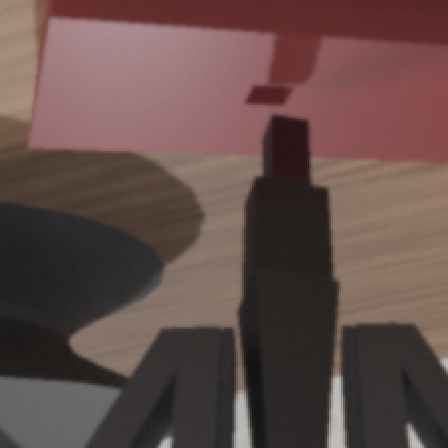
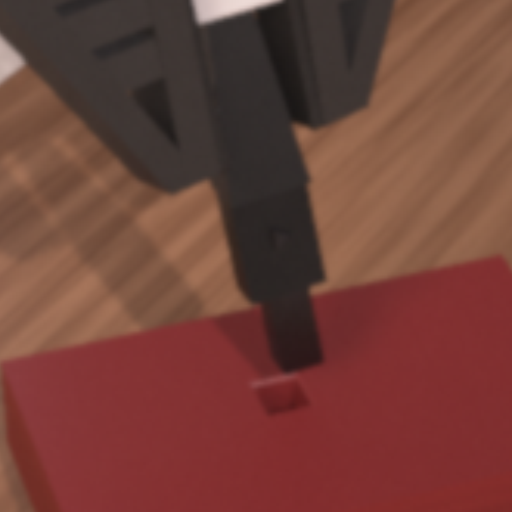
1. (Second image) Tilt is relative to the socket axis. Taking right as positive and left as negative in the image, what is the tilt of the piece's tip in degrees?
12.6°
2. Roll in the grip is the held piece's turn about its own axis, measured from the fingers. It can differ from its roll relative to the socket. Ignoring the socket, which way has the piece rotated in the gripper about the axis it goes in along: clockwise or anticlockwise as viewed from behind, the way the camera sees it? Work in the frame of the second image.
clockwise
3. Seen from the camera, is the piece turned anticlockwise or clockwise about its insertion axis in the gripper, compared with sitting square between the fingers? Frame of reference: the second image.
Clockwise
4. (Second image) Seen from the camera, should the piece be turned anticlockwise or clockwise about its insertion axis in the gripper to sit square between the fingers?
Anticlockwise
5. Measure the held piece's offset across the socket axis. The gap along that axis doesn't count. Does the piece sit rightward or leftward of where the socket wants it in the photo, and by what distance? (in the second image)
Rightward, 1.3 mm
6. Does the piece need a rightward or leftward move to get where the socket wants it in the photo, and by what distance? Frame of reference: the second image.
Leftward, 1.3 mm
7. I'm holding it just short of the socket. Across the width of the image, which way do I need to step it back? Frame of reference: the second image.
To the left.
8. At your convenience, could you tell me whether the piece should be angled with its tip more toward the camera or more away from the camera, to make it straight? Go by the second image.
Away
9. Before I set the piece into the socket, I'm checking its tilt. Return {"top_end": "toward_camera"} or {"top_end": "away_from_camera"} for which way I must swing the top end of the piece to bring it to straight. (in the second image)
{"top_end": "toward_camera"}
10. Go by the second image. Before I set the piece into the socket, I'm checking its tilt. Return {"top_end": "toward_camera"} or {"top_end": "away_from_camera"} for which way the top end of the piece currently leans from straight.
{"top_end": "away_from_camera"}
